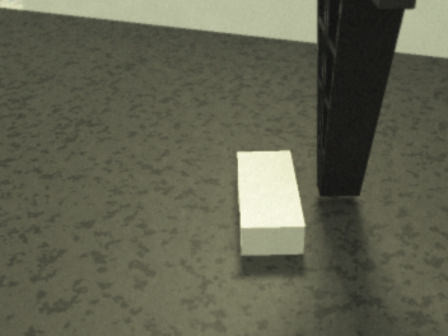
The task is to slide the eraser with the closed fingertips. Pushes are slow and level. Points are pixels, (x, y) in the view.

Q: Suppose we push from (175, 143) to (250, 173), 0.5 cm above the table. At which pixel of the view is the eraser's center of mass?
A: (267, 198)

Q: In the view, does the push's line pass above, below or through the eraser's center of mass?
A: Above it

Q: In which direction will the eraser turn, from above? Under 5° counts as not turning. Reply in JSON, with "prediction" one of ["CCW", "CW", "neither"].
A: {"prediction": "CW"}
